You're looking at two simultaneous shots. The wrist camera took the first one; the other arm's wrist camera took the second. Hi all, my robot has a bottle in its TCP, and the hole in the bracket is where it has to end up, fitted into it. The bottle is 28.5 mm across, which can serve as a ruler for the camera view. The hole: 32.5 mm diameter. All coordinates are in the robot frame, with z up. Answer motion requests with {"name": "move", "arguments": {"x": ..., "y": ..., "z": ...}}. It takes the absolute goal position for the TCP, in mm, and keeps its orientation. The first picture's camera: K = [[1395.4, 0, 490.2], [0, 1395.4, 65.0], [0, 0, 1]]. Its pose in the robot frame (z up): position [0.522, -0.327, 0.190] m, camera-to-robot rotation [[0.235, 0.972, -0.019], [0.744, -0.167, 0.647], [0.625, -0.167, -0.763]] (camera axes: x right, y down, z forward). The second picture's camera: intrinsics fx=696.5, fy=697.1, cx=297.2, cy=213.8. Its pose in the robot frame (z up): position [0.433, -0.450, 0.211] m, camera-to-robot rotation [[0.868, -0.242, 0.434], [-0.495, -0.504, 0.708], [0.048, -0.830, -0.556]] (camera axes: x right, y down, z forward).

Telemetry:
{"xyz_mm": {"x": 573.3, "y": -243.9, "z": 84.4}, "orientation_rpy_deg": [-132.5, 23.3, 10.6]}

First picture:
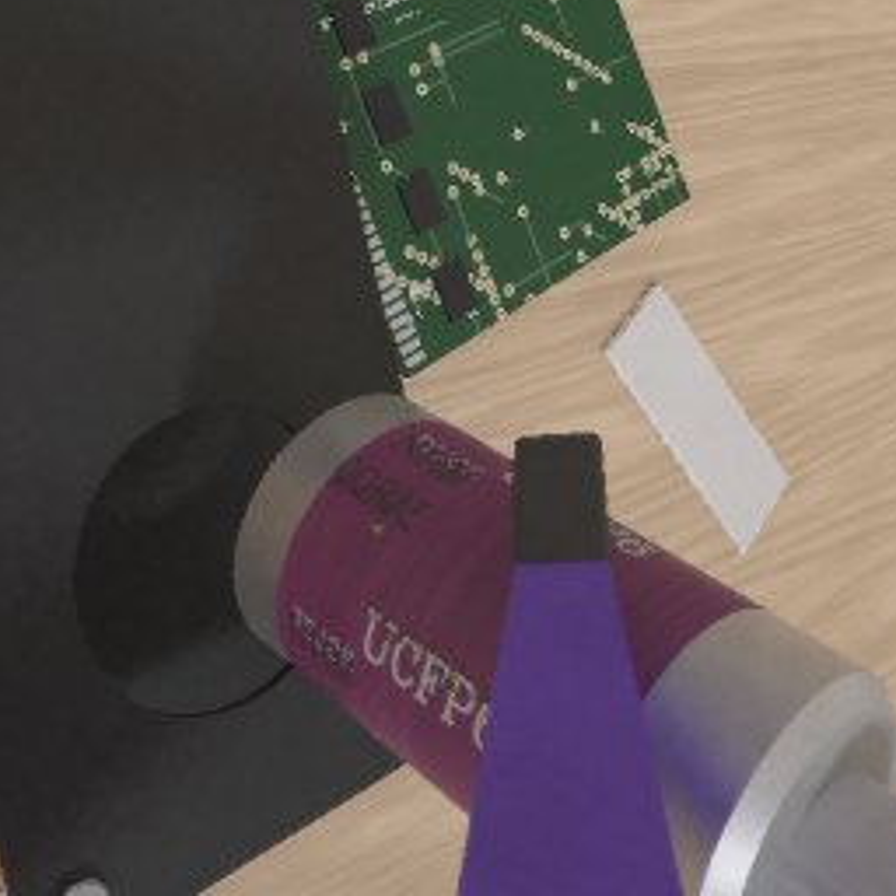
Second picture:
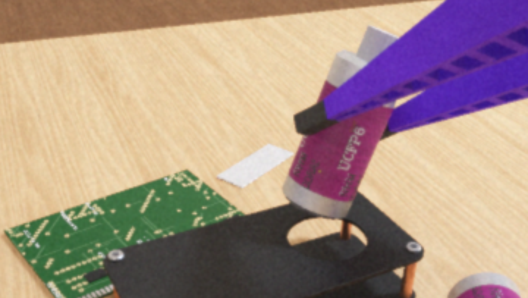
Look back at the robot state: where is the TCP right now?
{"x": 573.3, "y": -243.9, "z": 84.4}
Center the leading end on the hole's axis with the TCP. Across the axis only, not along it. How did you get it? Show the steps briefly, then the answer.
Now at {"x": 573.3, "y": -243.9, "z": 84.4}
Move by {"x": 2.1, "y": -9.5, "z": 0.0}
x: 573.3 + 2.1 = 575.4
y: -243.9 - 9.5 = -253.4
z: 84.4 + 0.0 = 84.4
So: {"name": "move", "arguments": {"x": 575.4, "y": -253.4, "z": 84.4}}
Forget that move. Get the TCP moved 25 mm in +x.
{"name": "move", "arguments": {"x": 598.3, "y": -243.9, "z": 84.4}}
